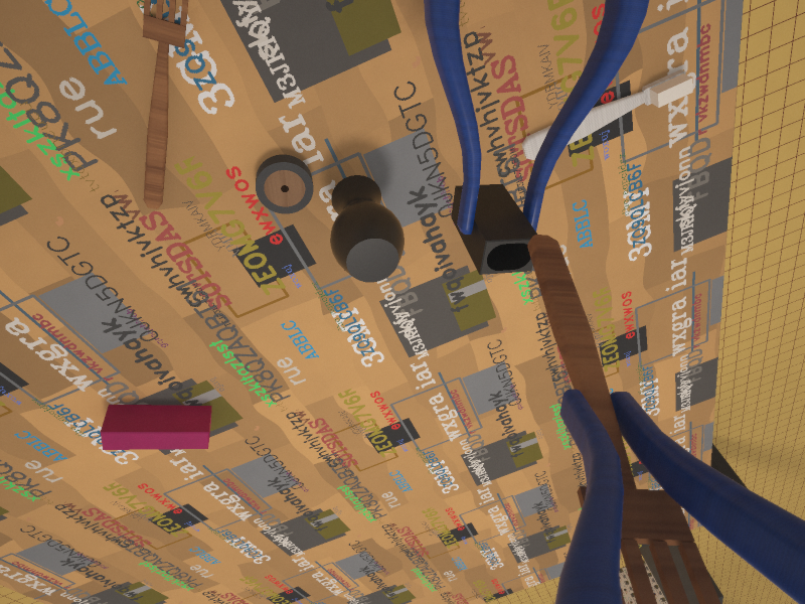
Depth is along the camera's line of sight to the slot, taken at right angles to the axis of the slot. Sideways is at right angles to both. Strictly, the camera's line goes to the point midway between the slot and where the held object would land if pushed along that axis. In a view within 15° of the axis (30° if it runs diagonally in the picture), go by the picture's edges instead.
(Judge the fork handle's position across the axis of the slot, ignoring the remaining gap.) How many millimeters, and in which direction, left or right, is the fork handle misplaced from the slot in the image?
11.8 mm, right
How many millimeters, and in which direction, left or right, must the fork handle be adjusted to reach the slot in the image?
11.8 mm, left
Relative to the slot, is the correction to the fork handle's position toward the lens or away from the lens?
Away from the lens
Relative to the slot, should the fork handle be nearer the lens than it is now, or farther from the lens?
Farther
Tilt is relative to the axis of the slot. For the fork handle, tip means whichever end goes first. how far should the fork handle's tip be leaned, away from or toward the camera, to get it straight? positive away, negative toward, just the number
-8°
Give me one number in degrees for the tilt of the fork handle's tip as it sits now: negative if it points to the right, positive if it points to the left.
-9°
